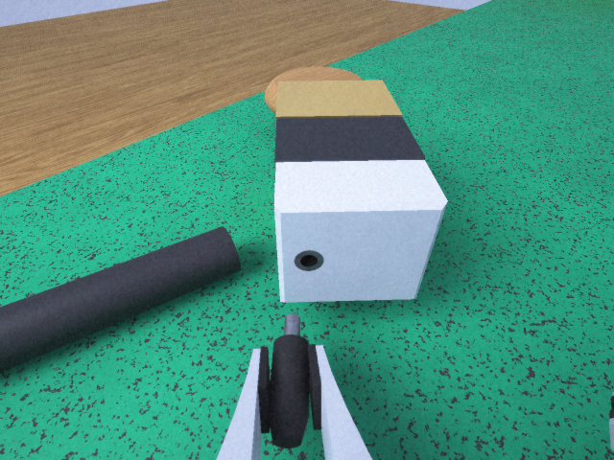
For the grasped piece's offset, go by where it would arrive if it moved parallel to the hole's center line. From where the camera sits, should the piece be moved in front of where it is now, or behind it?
in front
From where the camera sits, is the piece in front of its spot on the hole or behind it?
behind
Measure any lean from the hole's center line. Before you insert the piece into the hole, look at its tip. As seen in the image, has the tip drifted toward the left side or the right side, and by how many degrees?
The right side, 3 degrees
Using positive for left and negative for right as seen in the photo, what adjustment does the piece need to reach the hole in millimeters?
-6 mm
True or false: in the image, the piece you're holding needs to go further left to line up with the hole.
False
